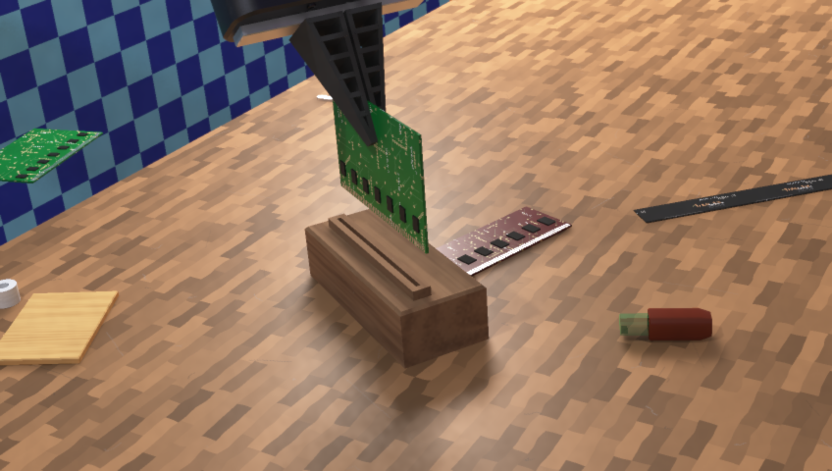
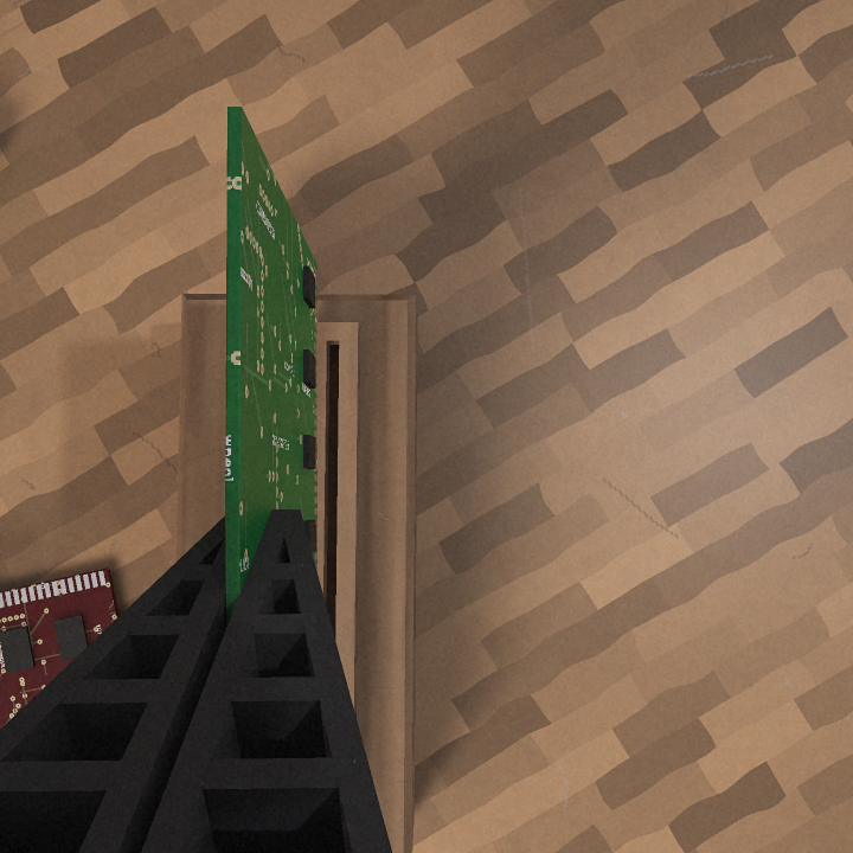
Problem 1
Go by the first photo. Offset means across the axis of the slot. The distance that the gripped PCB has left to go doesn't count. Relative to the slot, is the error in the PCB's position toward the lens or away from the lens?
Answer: Toward the lens
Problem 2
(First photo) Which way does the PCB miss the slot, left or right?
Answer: right
